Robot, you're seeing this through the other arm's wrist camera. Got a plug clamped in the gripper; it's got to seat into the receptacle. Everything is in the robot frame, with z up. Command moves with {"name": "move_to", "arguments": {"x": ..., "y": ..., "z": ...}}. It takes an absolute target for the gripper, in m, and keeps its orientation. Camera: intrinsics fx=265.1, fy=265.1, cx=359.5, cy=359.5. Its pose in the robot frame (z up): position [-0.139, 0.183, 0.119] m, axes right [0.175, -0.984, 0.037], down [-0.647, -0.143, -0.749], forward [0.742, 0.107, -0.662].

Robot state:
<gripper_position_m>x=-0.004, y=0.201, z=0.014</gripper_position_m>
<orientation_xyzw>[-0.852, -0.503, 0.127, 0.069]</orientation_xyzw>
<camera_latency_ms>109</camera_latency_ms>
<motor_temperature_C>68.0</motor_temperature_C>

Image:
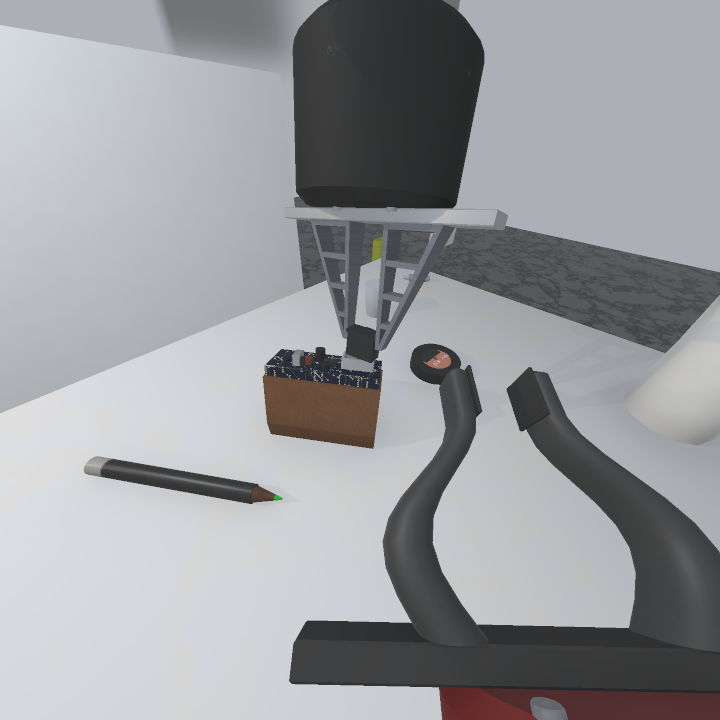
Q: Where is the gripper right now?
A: x=-0.004, y=0.201, z=0.014
